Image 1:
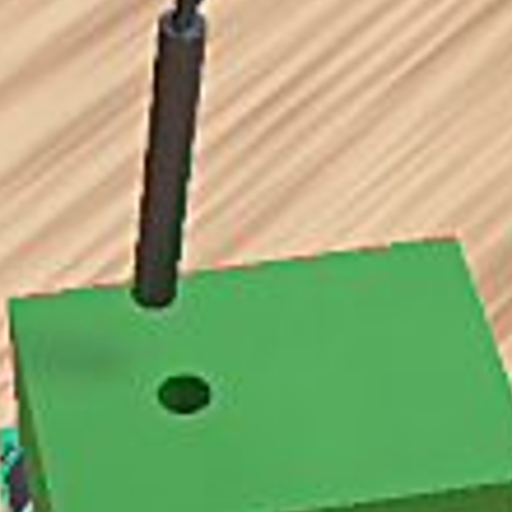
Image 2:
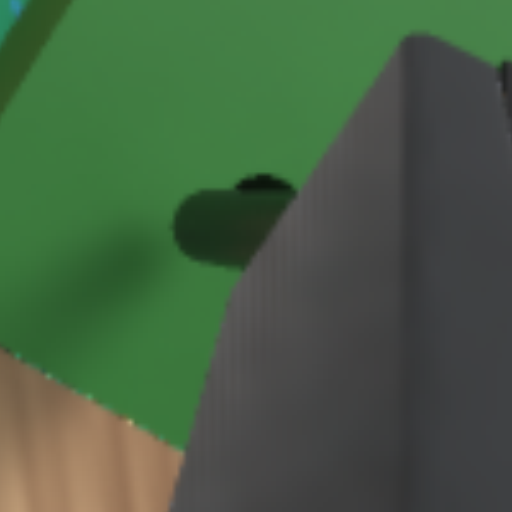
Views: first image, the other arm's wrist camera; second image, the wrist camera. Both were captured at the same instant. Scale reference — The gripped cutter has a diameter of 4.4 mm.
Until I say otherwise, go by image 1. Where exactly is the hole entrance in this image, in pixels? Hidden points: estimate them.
(184, 394)
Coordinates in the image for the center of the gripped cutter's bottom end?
(153, 298)
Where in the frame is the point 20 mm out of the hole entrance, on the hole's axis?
(183, 236)
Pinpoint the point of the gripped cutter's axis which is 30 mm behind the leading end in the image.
(182, 29)
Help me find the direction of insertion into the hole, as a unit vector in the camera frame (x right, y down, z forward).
[0.04, 0.57, 0.82]
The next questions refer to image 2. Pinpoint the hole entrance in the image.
(262, 217)
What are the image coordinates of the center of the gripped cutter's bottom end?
(207, 226)
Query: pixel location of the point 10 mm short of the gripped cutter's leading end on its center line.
(246, 230)
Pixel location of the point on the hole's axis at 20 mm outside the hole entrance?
(336, 262)
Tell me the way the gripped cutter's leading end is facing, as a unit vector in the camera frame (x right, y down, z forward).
[-0.31, -0.05, 0.95]
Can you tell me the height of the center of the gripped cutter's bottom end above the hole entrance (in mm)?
9 mm
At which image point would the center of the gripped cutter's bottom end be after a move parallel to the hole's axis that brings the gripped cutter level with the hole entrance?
(182, 208)
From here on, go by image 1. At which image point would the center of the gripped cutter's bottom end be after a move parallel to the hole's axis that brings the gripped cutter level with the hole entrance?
(154, 364)
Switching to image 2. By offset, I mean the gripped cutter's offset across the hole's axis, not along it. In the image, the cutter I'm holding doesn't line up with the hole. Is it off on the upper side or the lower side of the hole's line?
upper
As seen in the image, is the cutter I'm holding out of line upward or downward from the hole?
upward
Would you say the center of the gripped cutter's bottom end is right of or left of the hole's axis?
left
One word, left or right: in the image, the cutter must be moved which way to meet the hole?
right
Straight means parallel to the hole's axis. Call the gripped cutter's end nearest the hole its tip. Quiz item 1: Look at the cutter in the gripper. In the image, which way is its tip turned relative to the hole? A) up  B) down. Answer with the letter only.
B
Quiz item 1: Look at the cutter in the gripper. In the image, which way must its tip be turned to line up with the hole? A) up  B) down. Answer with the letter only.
A
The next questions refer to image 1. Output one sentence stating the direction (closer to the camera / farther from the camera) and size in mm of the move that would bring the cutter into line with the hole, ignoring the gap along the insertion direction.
Move it 4 mm closer to the camera.
